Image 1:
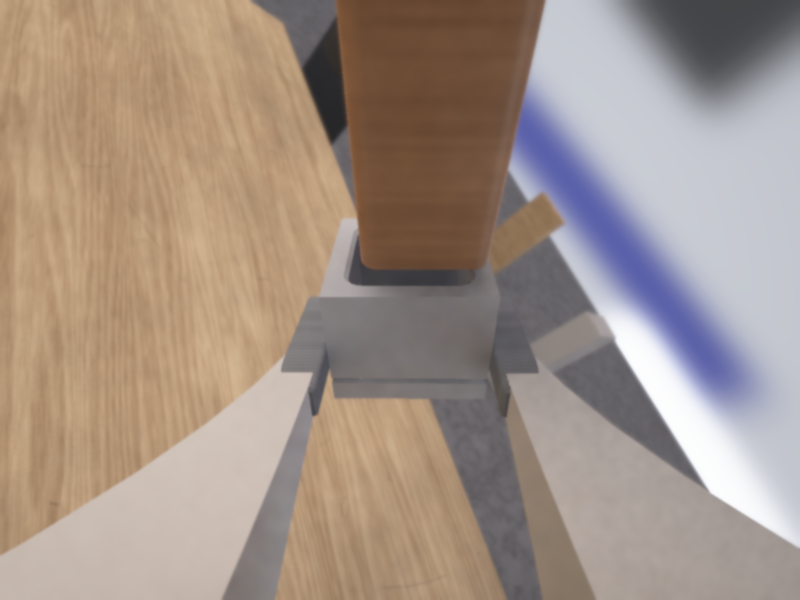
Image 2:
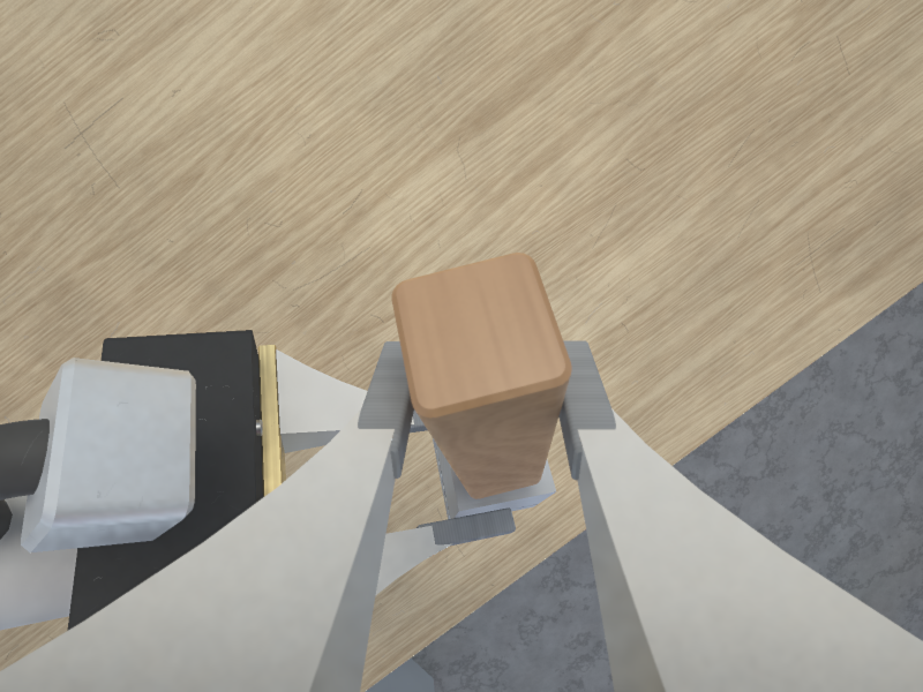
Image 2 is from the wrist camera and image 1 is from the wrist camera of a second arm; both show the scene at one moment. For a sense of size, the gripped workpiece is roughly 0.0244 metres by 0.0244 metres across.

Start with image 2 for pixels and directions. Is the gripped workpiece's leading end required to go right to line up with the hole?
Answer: yes
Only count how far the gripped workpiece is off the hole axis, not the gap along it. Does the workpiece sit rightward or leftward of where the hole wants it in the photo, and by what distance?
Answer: Leftward, 1.1 mm
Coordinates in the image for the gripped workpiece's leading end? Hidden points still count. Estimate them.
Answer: (497, 455)
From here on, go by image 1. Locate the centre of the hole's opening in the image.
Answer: (409, 251)
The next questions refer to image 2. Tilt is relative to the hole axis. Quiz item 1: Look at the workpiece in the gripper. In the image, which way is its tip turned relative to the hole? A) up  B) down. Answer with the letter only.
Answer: A
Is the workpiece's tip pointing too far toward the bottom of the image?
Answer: No
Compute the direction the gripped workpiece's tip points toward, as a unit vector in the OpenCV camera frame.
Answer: [0.09, 0.41, 0.91]
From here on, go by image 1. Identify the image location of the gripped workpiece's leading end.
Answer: (422, 230)
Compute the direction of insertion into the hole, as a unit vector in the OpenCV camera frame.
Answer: [0.01, 0.81, 0.59]
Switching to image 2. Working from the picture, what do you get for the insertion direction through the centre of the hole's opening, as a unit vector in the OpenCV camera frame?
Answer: [-0.15, 0.47, 0.87]
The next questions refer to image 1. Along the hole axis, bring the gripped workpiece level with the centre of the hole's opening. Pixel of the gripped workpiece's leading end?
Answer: (422, 255)
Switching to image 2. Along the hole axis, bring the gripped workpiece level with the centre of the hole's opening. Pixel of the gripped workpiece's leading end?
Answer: (493, 460)
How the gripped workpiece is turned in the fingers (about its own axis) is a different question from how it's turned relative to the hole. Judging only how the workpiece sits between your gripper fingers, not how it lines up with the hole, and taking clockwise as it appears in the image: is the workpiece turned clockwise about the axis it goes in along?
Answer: No
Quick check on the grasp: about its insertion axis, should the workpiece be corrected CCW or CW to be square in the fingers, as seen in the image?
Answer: CW
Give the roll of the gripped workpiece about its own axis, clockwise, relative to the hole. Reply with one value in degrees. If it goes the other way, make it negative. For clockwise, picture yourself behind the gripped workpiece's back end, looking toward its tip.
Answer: -0.9
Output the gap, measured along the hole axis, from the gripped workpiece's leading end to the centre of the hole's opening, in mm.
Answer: 6.1
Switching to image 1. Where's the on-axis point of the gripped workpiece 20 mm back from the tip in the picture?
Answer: (427, 141)
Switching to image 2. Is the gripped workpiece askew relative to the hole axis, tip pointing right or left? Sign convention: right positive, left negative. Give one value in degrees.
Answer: 13.7
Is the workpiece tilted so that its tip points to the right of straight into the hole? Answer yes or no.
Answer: yes
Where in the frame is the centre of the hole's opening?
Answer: (496, 451)
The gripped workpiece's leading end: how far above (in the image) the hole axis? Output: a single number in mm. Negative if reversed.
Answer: -3.0
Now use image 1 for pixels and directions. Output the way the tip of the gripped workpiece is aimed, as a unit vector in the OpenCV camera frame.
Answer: [0.00, 0.64, 0.77]
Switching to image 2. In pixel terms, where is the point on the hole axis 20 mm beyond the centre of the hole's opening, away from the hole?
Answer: (509, 433)
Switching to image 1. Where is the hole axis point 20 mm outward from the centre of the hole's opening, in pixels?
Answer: (409, 160)
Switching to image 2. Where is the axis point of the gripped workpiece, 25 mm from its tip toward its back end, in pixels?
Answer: (494, 436)
